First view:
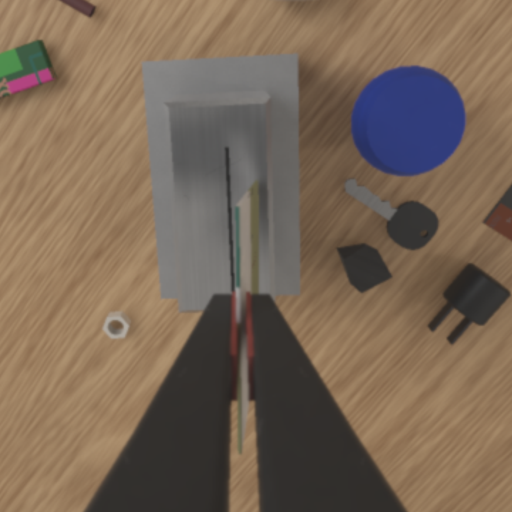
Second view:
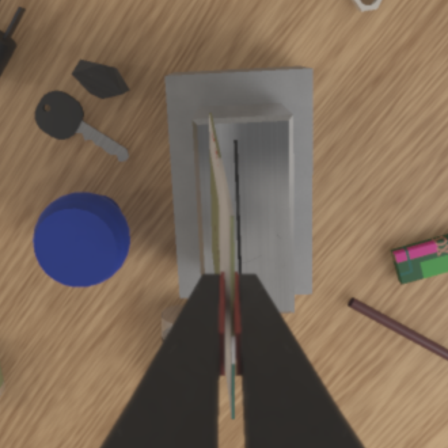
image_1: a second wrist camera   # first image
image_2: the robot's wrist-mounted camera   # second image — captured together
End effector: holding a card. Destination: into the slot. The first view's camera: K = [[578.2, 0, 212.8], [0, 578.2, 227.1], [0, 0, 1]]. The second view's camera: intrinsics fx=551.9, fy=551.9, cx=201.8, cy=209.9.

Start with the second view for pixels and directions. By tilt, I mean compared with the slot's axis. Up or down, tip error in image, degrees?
Up 8°
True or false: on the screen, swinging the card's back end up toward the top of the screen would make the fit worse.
False
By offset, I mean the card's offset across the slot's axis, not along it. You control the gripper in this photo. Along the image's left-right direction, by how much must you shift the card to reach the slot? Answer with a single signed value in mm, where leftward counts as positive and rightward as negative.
-9.8 mm
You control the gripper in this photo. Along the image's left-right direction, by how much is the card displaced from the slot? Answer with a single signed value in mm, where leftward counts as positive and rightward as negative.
+9.8 mm
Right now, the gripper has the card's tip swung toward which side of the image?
Left
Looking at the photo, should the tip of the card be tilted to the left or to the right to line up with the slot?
To the right.
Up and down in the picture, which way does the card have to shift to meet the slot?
Down
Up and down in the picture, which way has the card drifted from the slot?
Up
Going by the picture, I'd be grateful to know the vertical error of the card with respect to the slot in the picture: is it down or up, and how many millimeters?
Up, 11.0 mm
